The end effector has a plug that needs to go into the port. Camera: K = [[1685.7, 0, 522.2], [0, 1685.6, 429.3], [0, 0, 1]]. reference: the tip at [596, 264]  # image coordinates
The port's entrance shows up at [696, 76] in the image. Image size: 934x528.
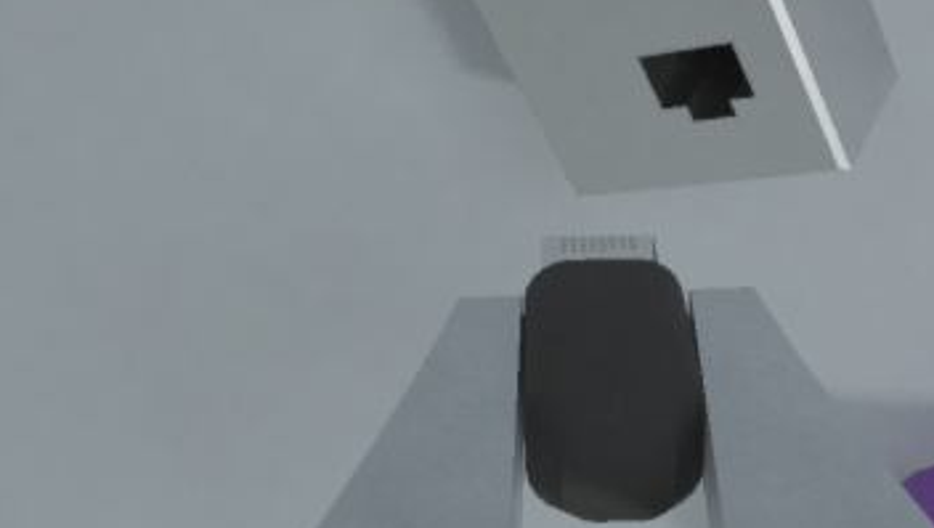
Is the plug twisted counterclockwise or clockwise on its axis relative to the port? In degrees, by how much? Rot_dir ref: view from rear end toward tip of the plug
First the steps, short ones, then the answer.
Across its tip, its midline runs from [541, 265] to [652, 263]
Matched to the port, that would run from [545, 284] to [648, 243]
So it's rolled about 22° clockwise
Answer: Clockwise, 22°
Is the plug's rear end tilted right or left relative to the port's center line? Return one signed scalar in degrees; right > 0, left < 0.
+14
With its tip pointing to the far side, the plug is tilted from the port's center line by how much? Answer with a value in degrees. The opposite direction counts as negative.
+31
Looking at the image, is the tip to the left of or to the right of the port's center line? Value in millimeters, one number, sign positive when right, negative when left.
+1.5
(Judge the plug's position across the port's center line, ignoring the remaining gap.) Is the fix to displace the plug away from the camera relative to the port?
No
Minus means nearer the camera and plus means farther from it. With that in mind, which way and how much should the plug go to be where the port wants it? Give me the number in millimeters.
-1.3 mm
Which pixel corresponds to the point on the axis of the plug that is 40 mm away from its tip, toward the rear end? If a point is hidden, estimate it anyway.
[616, 453]
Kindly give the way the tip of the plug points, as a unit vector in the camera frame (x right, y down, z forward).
[0.00, -0.48, 0.88]
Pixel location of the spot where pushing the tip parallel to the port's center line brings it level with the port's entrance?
[703, 91]
